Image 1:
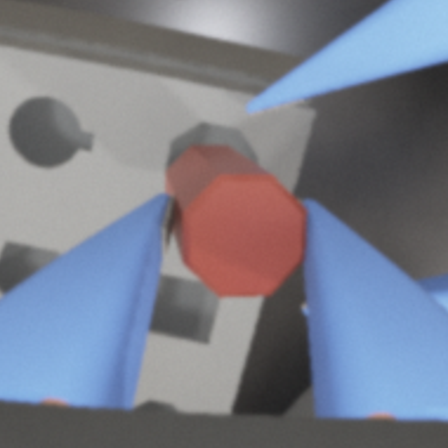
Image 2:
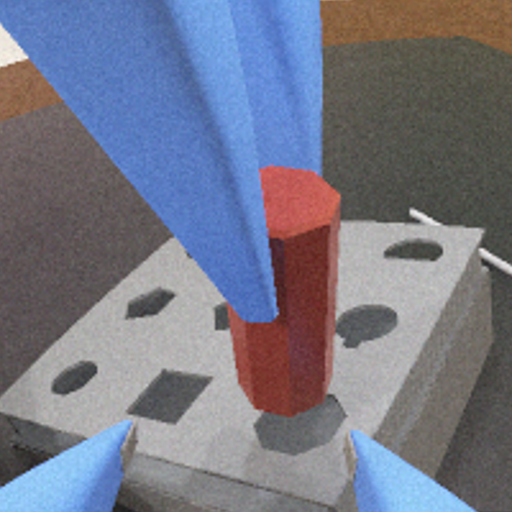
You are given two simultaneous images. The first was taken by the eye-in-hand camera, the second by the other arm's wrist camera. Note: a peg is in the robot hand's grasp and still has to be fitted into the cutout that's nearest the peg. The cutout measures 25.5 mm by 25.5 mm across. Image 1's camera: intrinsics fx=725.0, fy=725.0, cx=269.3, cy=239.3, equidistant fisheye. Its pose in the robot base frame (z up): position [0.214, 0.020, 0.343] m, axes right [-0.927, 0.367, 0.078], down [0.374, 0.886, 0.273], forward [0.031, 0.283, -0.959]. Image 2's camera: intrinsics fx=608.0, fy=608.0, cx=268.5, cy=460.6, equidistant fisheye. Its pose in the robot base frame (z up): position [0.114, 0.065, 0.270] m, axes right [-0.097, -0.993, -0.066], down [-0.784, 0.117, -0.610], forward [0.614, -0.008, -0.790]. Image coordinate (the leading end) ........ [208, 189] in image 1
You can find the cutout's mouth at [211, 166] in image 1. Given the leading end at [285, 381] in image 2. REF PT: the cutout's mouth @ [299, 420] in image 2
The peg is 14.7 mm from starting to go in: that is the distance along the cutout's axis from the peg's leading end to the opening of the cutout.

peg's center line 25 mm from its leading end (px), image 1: [221, 205]
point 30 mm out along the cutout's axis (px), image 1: [205, 212]
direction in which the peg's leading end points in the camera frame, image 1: [-0.20, -0.22, 0.96]
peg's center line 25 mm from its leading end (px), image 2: [282, 317]
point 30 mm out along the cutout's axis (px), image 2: [272, 336]
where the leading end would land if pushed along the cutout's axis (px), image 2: [297, 420]
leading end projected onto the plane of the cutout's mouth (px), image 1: [211, 167]
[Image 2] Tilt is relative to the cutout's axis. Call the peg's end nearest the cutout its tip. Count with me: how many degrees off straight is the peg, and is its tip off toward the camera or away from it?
16 degrees, away from the camera.
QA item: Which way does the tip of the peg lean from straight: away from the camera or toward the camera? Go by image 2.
The tip leans 16° away from the camera.
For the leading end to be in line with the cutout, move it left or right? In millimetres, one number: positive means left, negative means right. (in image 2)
-0.3
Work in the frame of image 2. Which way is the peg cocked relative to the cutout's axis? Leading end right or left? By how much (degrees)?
9° left
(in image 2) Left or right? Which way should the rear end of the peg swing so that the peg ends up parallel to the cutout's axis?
left
